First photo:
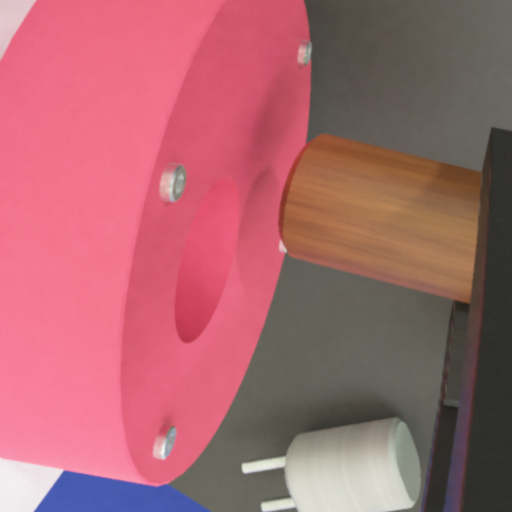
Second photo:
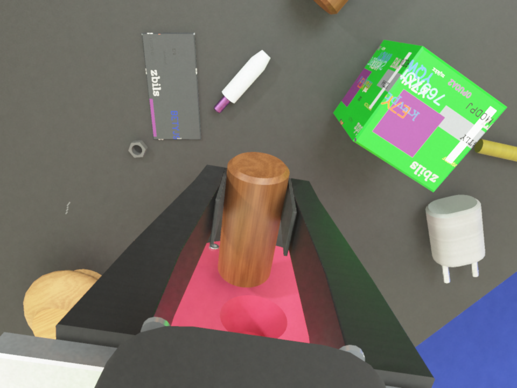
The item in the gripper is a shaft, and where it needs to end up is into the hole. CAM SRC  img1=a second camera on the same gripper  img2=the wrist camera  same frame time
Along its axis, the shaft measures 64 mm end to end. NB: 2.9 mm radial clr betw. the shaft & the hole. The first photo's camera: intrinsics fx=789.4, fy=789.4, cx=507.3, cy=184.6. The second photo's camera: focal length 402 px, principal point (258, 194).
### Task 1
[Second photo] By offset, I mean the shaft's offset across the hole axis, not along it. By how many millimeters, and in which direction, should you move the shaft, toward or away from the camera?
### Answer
19.5 mm toward the camera

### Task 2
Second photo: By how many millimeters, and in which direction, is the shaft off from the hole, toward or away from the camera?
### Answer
19.5 mm away from the camera

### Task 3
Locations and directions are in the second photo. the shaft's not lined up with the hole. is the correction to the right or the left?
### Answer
to the right

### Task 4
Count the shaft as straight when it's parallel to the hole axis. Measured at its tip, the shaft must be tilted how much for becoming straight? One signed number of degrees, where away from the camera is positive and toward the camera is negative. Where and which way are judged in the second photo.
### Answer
-9°

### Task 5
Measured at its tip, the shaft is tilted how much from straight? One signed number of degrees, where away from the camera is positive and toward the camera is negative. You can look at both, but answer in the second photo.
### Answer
+9°

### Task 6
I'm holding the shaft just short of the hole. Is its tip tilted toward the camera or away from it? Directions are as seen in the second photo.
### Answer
Away from the camera.
